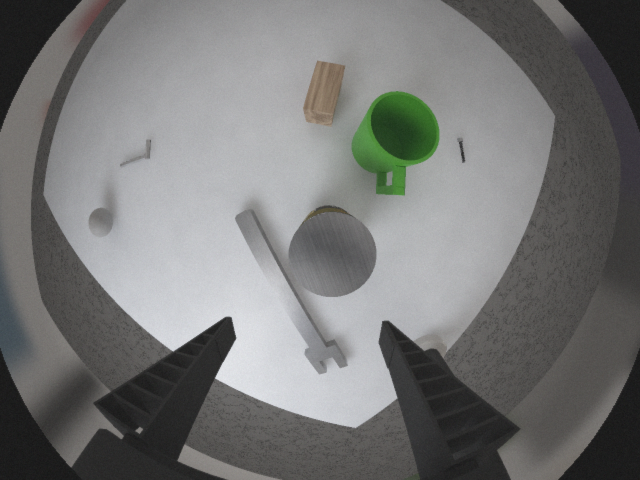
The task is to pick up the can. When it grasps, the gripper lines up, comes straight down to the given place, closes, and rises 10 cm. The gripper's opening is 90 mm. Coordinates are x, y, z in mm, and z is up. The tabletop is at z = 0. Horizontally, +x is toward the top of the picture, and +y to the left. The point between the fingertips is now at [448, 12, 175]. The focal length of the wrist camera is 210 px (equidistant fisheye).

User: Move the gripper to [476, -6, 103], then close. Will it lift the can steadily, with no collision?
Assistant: Yes

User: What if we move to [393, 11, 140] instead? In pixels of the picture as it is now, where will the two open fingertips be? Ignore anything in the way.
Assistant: [260, 354] and [363, 356]

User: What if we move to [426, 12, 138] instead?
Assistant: [254, 324] and [365, 326]
